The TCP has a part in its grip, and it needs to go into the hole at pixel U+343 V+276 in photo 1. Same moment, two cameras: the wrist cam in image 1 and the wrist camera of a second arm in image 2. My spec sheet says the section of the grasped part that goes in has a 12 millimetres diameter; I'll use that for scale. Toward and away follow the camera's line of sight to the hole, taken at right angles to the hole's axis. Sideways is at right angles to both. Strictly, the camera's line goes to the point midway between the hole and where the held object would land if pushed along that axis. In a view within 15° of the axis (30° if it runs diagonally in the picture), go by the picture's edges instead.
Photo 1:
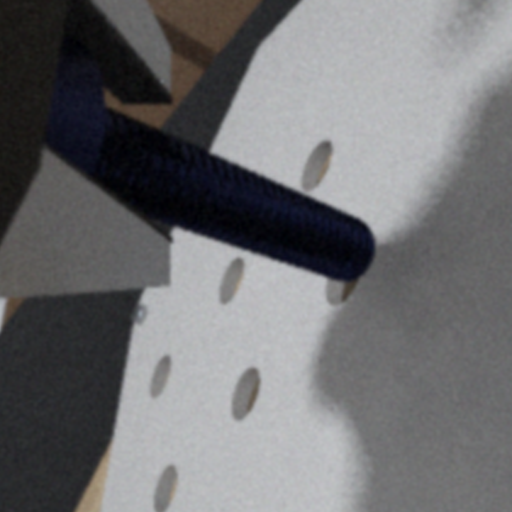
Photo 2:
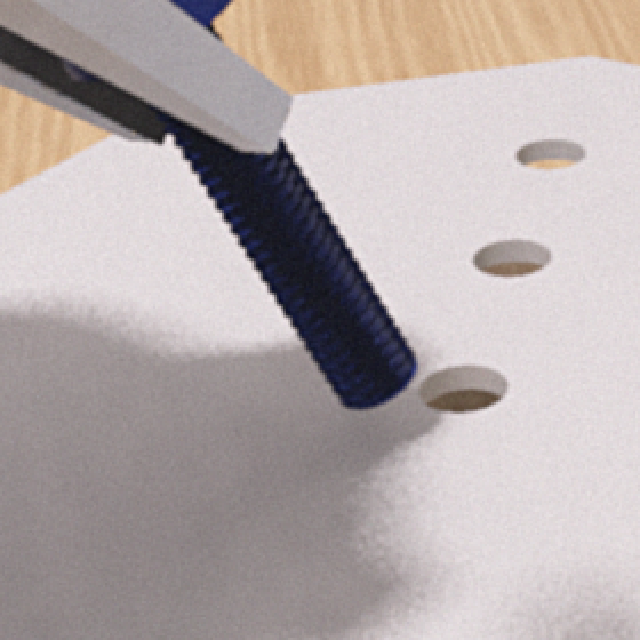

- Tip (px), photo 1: [350, 250]
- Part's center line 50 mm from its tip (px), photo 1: [94, 152]
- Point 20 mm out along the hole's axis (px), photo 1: [251, 232]
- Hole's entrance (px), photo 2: [463, 388]
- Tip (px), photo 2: [380, 382]
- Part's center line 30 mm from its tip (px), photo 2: [268, 204]
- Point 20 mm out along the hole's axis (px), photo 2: [453, 261]
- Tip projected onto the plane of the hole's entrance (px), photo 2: [385, 428]
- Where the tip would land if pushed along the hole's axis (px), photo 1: [383, 267]

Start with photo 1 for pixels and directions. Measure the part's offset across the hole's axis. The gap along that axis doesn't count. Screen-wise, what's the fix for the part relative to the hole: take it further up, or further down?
Take it further down on the screen.

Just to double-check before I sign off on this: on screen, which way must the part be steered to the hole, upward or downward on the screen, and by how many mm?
Downward, 4.9 mm

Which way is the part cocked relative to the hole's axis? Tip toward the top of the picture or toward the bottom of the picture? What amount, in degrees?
Up, 4 degrees

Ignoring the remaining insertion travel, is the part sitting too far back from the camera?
No.

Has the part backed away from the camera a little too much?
No

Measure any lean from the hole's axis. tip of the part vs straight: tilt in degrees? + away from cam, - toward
+22°
